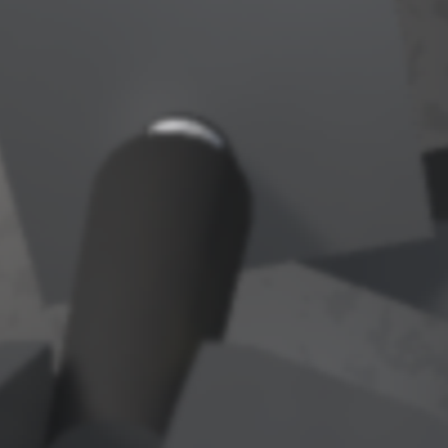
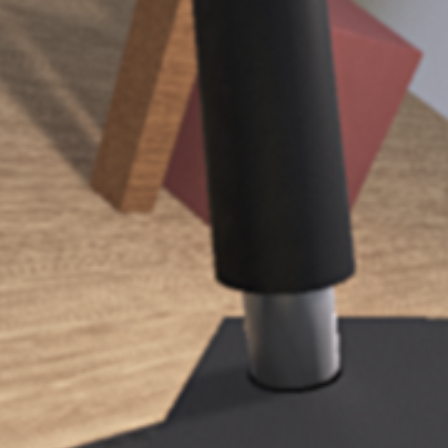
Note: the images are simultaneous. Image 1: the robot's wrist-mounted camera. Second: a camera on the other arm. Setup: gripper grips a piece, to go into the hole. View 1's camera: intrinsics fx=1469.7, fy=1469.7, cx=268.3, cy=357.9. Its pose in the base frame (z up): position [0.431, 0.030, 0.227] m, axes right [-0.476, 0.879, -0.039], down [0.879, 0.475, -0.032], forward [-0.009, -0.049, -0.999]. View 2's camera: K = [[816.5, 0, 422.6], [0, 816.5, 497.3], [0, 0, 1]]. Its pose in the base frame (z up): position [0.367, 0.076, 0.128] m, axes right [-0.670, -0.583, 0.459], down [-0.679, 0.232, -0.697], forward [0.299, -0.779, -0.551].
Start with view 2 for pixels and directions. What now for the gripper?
It's lined up and straight, so slide it straight in.
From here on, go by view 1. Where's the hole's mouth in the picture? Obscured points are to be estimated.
[182, 167]
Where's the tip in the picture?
[180, 168]
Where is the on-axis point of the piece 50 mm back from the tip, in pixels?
[133, 391]
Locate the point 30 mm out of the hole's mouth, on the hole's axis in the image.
[158, 282]
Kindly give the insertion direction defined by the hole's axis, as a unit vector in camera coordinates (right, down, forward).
[0.01, -0.44, 0.90]
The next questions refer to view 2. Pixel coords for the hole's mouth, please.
[294, 372]
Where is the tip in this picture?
[295, 370]
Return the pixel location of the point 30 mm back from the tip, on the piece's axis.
[268, 92]
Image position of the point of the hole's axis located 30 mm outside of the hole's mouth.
[268, 94]
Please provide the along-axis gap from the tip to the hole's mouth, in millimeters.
0 mm
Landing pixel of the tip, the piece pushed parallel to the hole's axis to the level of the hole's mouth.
[295, 371]
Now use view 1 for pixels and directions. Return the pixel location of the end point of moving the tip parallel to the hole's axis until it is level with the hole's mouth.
[180, 167]
